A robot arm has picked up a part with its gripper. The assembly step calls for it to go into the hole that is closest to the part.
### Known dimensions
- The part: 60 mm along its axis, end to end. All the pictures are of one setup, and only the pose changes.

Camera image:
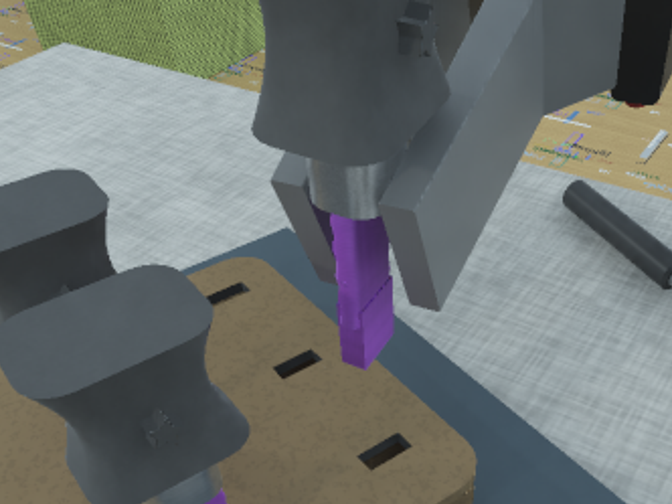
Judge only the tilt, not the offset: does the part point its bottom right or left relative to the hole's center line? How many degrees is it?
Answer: left, 2 degrees

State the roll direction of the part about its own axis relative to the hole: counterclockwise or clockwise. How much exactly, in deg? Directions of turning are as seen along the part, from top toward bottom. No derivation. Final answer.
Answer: counterclockwise, 26 degrees

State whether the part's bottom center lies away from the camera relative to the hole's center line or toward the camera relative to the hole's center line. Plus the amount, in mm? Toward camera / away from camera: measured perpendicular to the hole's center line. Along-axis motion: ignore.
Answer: toward, 1 mm

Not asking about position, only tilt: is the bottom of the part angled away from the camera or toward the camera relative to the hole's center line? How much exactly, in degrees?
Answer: away, 3 degrees

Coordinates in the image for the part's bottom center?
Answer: [368, 348]

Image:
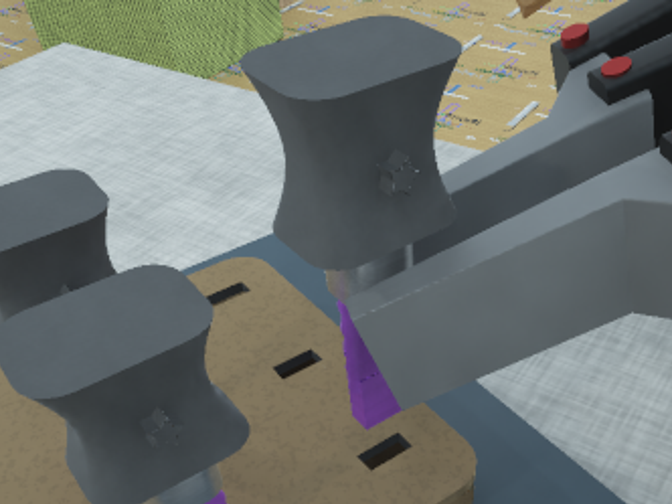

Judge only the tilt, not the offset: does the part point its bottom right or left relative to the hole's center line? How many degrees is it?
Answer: 0 degrees

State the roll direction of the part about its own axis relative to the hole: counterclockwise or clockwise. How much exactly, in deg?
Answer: 0 degrees

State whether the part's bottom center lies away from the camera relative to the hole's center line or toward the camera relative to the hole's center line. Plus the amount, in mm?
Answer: 0 mm

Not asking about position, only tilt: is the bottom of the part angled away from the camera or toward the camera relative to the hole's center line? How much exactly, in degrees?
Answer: 0 degrees

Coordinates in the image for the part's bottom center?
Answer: [380, 412]

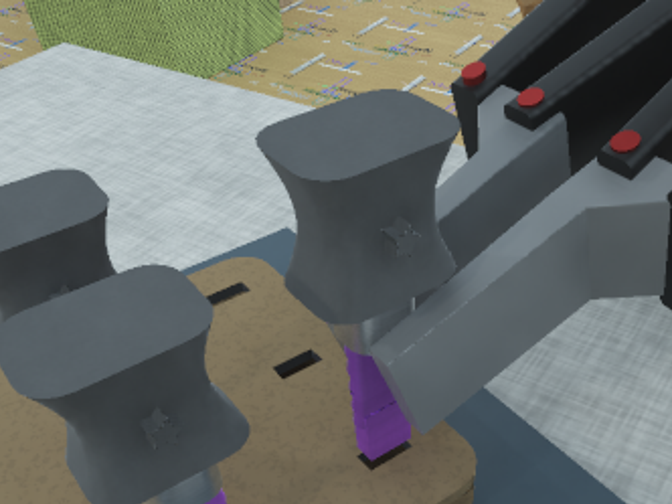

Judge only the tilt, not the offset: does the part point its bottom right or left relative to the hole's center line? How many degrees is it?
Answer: 0 degrees

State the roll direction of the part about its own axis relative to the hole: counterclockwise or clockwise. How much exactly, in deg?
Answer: 0 degrees

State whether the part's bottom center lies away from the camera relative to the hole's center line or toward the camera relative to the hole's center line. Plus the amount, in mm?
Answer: 0 mm

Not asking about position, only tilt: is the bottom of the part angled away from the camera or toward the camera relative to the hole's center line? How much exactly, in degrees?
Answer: 0 degrees

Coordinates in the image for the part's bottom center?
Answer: [384, 443]

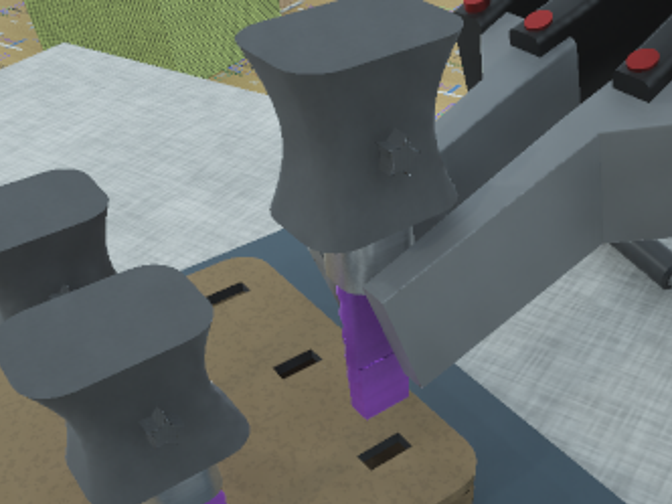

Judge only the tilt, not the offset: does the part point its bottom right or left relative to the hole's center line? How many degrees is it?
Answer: 0 degrees

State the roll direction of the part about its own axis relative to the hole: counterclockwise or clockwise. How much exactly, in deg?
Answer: 0 degrees

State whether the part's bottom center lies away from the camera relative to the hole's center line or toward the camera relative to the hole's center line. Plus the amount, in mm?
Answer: 0 mm

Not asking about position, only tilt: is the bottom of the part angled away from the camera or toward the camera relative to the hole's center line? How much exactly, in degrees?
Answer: 0 degrees

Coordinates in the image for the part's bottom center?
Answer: [380, 402]

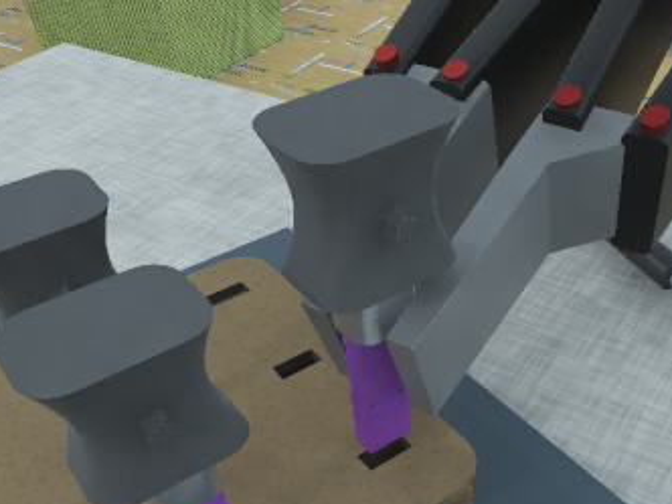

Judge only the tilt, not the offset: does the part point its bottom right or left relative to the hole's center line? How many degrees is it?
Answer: 0 degrees

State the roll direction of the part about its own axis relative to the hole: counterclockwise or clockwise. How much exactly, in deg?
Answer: 0 degrees

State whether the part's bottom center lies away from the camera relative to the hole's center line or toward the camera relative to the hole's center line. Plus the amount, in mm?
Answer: 0 mm

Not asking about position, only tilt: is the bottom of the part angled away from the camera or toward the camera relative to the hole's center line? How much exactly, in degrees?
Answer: 0 degrees

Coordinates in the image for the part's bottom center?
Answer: [384, 436]

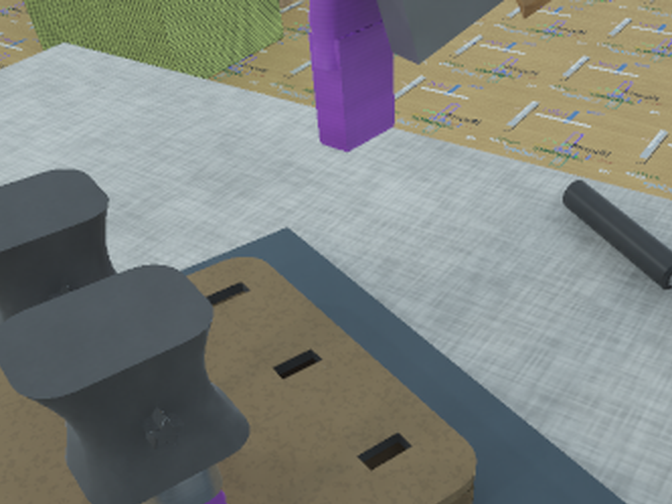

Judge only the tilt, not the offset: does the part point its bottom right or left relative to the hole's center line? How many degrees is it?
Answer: left, 1 degree

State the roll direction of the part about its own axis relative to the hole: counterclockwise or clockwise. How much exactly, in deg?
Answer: counterclockwise, 17 degrees

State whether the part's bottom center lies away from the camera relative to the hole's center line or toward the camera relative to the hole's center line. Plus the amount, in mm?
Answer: 0 mm

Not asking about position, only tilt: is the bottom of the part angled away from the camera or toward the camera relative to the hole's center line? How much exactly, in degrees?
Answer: toward, 3 degrees

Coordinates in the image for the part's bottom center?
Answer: [358, 135]

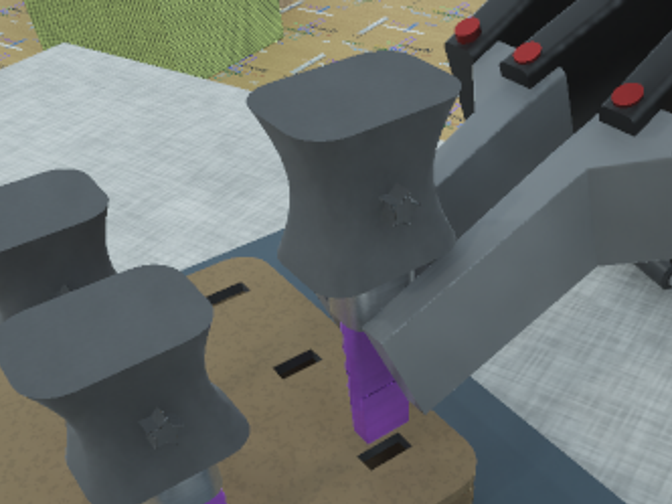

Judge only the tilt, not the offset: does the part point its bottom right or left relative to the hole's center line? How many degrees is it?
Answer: 0 degrees

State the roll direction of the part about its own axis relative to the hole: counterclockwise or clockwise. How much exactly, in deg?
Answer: 0 degrees

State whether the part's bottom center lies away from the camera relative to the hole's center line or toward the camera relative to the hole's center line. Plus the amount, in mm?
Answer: 0 mm

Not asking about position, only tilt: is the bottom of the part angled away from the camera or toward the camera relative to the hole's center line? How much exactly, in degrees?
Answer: 0 degrees

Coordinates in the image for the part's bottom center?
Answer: [381, 426]
